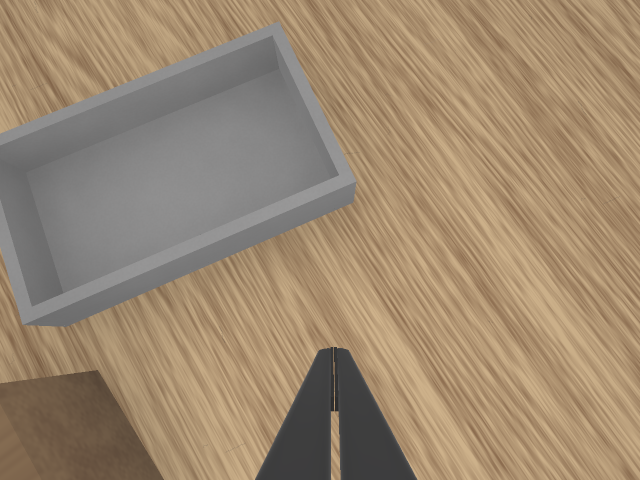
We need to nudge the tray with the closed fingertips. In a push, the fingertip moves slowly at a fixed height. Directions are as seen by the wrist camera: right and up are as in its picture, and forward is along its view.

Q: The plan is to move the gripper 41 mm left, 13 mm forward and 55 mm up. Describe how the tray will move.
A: It slides, and turns counterclockwise by about 10° (seen from above).

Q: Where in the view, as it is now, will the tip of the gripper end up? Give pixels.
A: (206, 174)

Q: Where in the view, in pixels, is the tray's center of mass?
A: (175, 178)

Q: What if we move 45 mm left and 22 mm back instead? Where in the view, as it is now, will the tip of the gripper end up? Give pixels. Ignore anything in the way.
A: (155, 376)

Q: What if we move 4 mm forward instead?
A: (333, 349)

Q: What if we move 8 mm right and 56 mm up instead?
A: (360, 166)

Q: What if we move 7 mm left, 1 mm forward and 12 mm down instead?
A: (311, 390)
